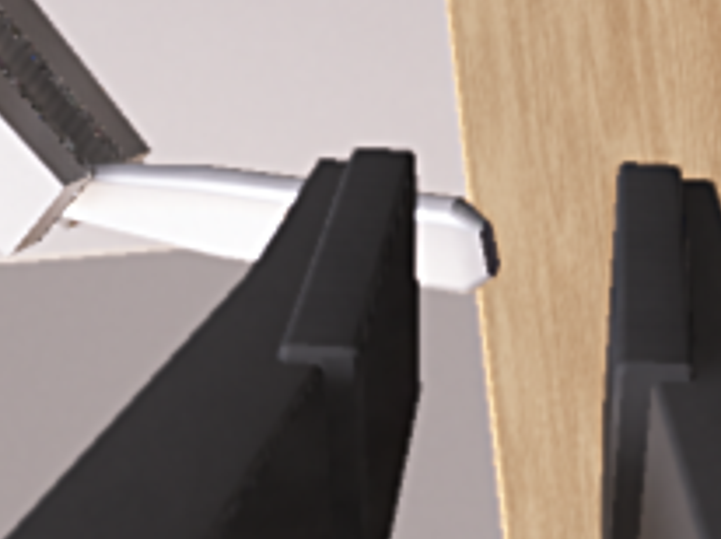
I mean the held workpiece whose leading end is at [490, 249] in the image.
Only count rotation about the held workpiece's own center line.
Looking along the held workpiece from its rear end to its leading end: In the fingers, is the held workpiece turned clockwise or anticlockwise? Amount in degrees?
Clockwise, 11°
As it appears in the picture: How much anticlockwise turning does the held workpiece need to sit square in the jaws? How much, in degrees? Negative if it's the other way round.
-11
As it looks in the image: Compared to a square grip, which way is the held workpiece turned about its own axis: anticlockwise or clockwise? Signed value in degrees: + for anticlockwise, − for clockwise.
+11
